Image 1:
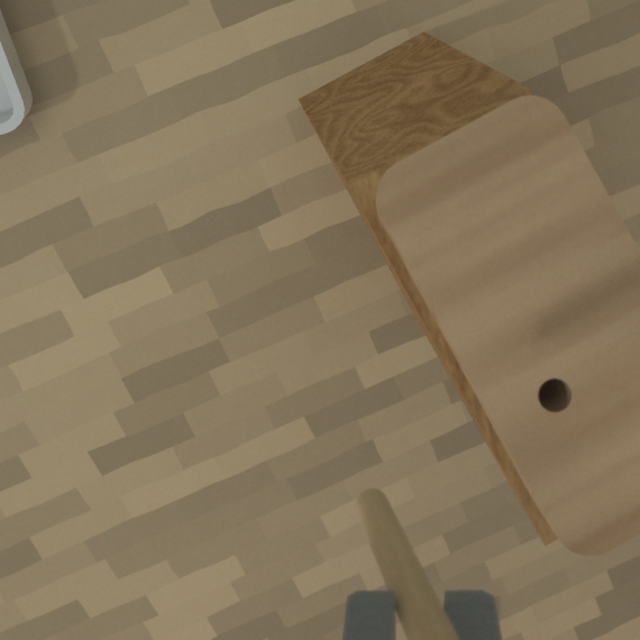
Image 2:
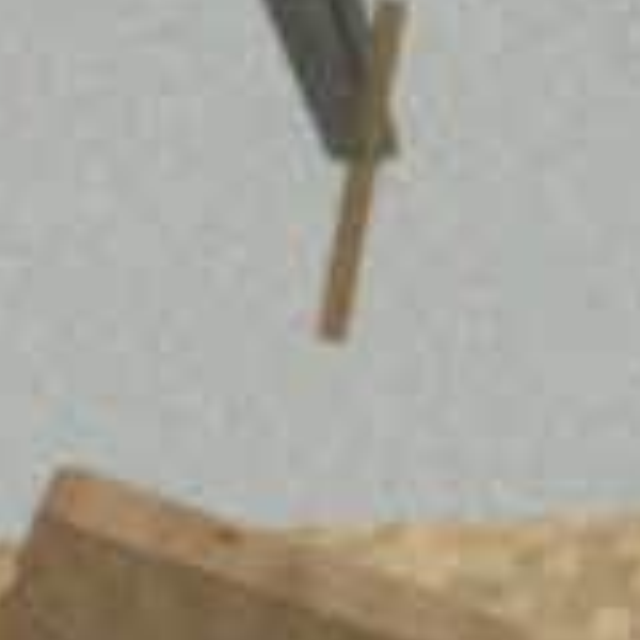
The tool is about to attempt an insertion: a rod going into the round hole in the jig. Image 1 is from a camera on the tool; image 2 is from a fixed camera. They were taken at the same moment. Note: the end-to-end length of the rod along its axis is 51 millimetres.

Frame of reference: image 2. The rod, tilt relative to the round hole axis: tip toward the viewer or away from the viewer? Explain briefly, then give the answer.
If it were straight, the rod would be seen about 81° from end-on
It's seen about 75° from end-on
Its tail end leans 81 - 75 = 6° toward the viewer, so its tip points away from the viewer
So: away

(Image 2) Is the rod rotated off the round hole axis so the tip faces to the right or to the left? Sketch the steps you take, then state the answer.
Tip at x=331, y=338
30 mm back along its center line: x=366, y=142
If it were straight, that would be at x=400, y=148
The difference has a component of 34.1 px to the left
At about 6.85 px/mm, that's 34.1 / 6.85 = 5.0 mm
Its tail end leans asin(5.0 / 30) = 10° that way, so its tip points to the right
So: right

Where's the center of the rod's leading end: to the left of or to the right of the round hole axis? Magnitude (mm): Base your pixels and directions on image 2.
4.3 mm right

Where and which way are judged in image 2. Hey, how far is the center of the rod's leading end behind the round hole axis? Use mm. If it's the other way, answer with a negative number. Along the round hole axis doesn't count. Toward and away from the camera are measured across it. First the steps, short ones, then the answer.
Image 2: tip at x=331, y=338, round hole at x=227, y=536
Image 1: tip at x=371, y=504, round hole at x=554, y=395
Let g be the gap along the axis, d the offset away from image 2's camera, and s the offset to the right in image 2
s ≈ 4.3 mm
In image 2 it looks 32.8 mm out along the axis: 0.98 g + 0.22 d = 32.8
In image 1 it looks 26.5 mm across the axis (down is positive): 0.91 d - 0.42 s = 26.5
Solving: g = 26.5 mm, d = 31.1 mm
So: 31.1
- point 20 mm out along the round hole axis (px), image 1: x=582, y=417
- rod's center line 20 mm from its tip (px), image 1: x=401, y=571
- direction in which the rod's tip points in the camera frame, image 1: [-0.18, -0.05, 0.98]
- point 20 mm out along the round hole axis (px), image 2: x=275, y=405
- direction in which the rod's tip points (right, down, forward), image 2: [-0.17, 0.94, 0.30]
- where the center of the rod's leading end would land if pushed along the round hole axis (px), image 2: x=271, y=503
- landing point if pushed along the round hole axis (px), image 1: x=372, y=459
